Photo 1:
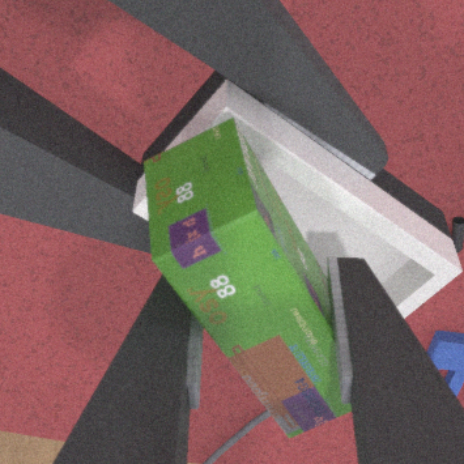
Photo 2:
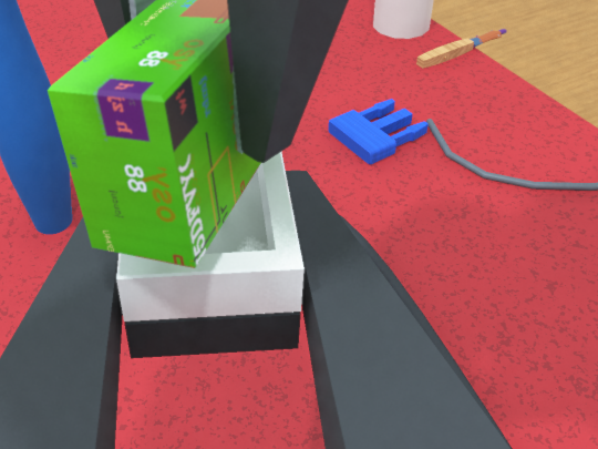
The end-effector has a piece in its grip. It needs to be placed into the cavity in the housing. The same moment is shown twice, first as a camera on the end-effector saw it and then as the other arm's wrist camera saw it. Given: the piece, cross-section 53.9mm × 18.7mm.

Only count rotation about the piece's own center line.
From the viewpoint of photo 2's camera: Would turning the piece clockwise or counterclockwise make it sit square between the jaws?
clockwise
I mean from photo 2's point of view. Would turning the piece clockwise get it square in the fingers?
yes
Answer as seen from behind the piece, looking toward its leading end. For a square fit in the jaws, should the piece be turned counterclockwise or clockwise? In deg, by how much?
24 degrees clockwise
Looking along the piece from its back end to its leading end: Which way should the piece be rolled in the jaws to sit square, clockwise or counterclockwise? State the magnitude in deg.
24 degrees clockwise
